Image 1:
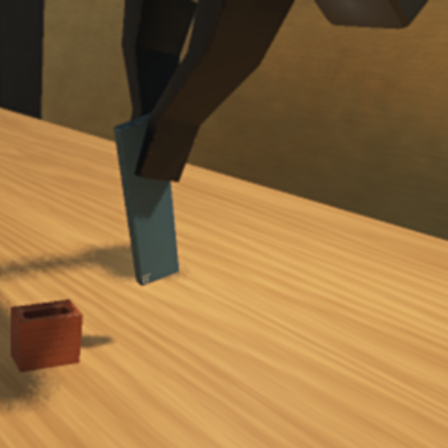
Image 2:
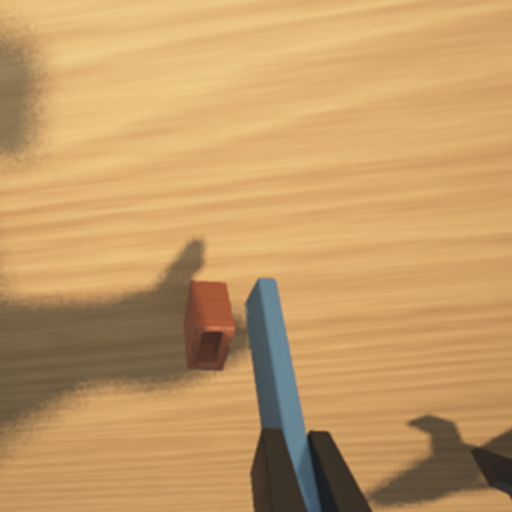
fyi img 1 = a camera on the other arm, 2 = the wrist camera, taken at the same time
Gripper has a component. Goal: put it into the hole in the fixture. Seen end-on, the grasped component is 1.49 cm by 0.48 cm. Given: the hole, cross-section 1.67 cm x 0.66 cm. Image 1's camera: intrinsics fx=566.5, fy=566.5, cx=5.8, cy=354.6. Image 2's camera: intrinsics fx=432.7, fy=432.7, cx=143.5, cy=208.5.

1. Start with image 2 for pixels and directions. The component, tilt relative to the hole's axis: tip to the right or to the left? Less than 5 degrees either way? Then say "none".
none
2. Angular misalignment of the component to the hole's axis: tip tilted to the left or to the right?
right
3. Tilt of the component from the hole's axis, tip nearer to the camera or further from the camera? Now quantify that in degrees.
nearer, 15 degrees
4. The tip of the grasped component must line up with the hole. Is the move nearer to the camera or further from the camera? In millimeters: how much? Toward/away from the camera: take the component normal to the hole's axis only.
further, 35.3 mm
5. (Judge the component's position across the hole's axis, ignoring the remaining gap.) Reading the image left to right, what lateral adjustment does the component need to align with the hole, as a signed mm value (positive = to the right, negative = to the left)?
-16.8 mm
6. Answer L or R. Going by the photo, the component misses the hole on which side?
R
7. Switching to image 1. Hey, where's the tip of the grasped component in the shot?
(157, 276)
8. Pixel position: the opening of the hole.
(46, 309)
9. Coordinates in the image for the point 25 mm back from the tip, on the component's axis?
(149, 210)
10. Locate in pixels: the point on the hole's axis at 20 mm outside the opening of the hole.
(48, 256)
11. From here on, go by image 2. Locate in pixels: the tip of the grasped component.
(259, 291)
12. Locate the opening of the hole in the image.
(210, 350)
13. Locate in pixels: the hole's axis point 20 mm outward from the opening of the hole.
(217, 409)
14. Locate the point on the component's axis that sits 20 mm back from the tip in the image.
(272, 371)
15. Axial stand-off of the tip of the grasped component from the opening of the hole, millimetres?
10.2 mm
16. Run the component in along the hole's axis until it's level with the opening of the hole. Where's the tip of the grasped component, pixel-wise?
(251, 264)
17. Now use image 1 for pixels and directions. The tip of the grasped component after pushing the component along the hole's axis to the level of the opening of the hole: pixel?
(153, 303)
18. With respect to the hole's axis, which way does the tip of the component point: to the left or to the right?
right
